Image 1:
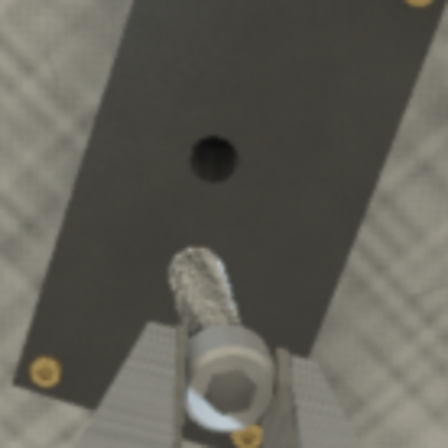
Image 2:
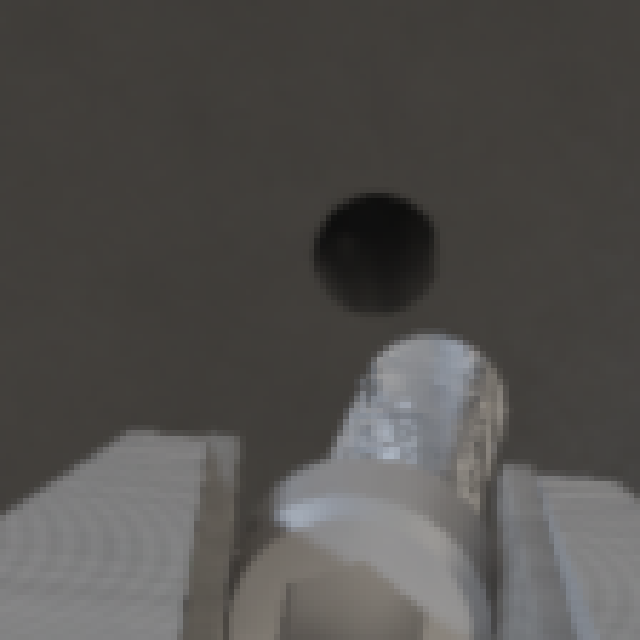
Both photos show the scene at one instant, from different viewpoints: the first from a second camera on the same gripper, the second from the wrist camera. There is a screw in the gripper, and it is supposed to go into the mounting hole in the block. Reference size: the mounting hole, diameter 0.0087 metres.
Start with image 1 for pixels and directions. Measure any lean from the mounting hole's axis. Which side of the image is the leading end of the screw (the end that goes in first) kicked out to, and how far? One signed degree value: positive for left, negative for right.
10°
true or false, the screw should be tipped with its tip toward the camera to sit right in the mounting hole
false
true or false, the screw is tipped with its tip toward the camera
true
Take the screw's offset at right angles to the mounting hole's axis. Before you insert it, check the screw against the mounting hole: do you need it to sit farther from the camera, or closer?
Closer
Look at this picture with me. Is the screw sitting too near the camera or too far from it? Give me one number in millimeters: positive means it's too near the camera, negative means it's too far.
-3 mm
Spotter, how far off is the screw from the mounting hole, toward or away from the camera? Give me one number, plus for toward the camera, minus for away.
-3 mm
